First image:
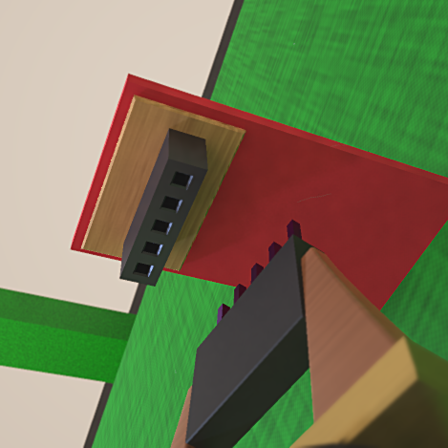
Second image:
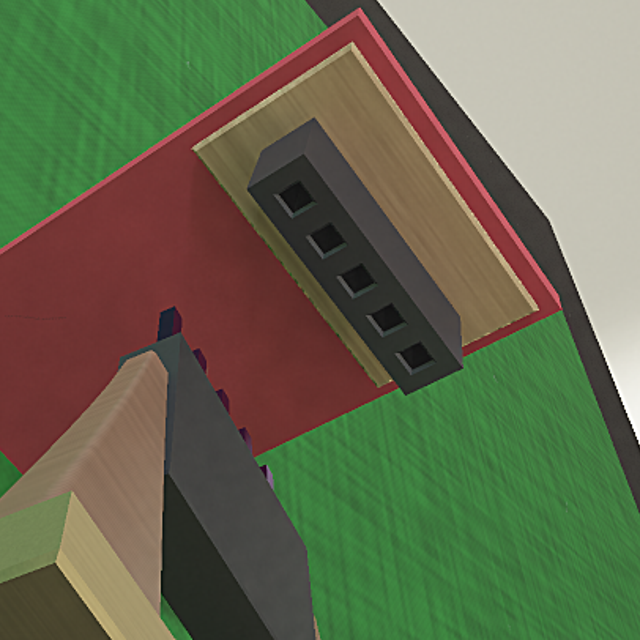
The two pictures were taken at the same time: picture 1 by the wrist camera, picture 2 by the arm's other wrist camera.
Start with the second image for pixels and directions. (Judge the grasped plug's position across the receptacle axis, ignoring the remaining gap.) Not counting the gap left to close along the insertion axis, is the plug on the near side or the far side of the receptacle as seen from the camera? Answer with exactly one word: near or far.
far
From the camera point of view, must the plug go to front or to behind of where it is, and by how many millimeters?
To front, 20 mm
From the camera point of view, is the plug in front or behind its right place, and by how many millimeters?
Behind, 20 mm
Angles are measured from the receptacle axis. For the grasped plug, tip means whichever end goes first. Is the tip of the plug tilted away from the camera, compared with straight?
Yes
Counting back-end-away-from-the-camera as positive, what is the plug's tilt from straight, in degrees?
-3 degrees
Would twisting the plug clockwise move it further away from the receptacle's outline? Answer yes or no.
Yes
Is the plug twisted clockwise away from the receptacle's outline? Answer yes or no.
Yes
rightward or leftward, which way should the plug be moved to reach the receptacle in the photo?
rightward
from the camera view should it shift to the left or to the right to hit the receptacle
to the right
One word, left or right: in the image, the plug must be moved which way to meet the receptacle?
right
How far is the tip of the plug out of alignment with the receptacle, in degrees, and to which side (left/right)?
10 degrees, left
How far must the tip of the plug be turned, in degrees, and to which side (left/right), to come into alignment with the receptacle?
10 degrees, right
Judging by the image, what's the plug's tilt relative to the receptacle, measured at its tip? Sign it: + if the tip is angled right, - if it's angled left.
-10°
